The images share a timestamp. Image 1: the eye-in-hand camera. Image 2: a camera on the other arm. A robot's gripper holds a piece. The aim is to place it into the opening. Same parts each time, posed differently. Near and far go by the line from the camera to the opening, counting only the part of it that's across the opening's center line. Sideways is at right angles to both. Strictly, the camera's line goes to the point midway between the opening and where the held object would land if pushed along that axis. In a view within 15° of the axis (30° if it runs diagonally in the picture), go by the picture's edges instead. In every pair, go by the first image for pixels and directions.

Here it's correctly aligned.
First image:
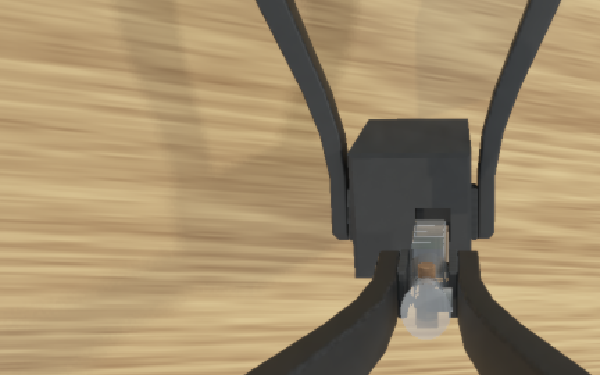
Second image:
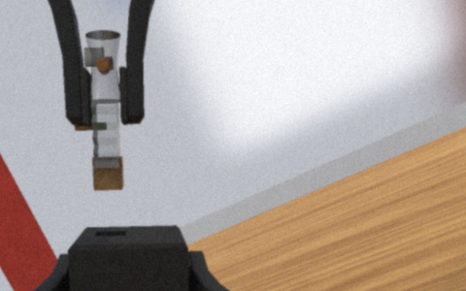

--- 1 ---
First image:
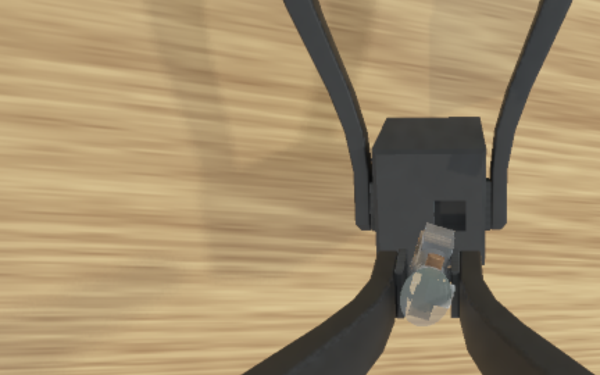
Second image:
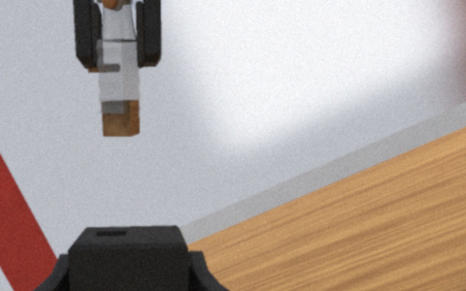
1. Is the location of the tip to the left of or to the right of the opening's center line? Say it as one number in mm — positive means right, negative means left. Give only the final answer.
-4

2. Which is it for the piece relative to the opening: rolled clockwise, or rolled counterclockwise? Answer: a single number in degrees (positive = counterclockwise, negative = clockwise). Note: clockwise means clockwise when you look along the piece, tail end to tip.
-17.1

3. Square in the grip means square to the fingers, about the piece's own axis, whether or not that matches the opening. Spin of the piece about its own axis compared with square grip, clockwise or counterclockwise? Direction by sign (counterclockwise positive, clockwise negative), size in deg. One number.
-17.2

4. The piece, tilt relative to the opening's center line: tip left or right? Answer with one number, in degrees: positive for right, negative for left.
0.7

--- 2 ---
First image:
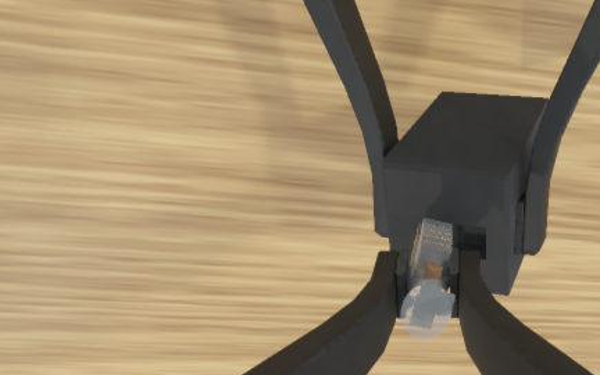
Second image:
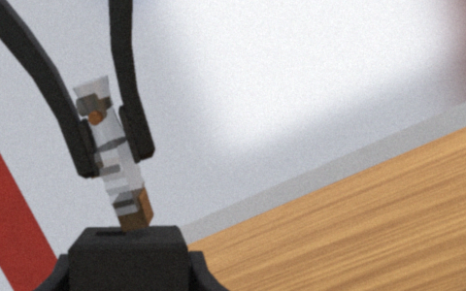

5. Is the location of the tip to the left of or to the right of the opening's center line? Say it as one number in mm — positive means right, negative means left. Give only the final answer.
-8

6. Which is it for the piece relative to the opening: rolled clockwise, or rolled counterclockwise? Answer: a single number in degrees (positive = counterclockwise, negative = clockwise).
-14.0

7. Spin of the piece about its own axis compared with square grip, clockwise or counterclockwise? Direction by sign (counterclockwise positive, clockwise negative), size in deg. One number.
-14.0

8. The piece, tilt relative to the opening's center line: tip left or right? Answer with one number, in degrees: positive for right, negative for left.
-9.1

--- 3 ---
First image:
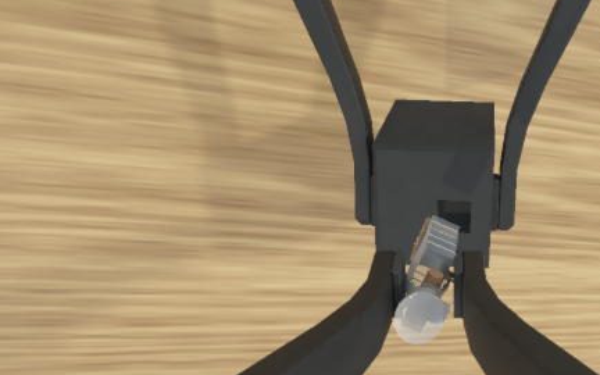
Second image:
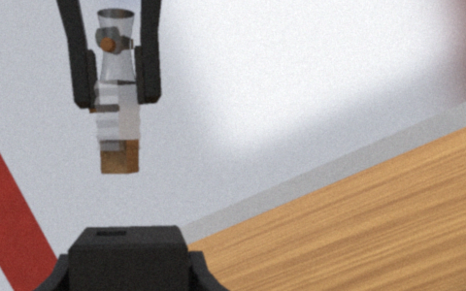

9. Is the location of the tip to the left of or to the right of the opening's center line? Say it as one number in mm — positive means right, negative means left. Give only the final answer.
-4

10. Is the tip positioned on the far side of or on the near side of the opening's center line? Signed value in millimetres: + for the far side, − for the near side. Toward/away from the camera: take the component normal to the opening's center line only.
-1

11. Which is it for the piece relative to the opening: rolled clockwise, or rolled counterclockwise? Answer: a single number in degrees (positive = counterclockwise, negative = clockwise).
-22.7

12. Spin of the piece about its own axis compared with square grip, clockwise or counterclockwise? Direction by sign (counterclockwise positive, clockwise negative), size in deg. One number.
-24.4

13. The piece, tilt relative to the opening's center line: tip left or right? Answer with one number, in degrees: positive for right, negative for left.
0.6

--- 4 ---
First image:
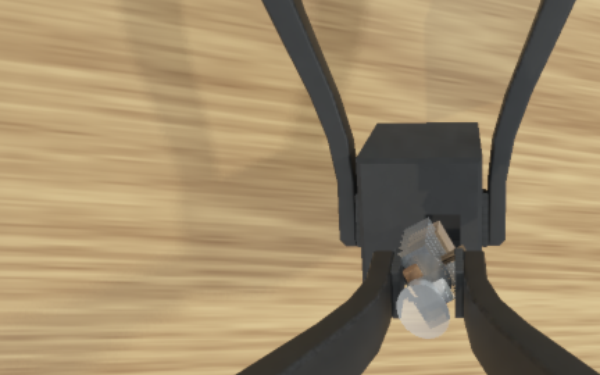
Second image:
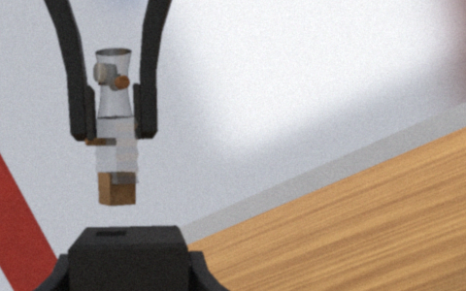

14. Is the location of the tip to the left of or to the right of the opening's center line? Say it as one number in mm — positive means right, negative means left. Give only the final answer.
-2

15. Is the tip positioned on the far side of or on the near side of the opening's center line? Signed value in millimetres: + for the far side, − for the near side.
0

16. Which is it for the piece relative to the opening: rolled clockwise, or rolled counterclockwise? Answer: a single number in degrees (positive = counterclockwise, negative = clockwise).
28.6

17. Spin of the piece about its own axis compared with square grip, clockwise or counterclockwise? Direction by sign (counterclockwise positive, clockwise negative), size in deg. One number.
28.6

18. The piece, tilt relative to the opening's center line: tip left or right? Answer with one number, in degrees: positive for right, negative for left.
0.5

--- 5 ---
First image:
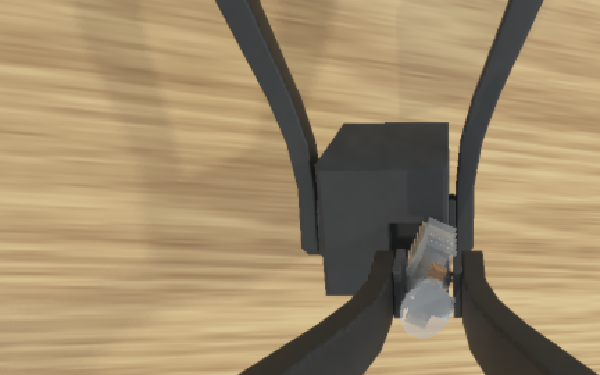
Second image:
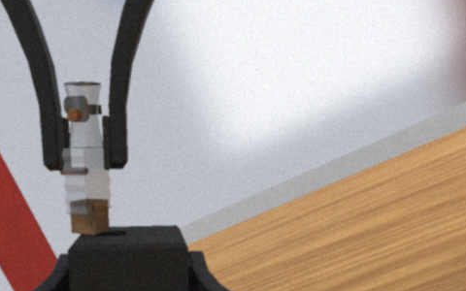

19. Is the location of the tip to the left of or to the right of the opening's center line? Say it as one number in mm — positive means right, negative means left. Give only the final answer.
6

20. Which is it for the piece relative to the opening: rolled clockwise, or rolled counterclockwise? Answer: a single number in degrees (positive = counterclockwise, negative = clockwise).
-24.2

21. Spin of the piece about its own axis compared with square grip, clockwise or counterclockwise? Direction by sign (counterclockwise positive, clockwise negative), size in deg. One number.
-24.2
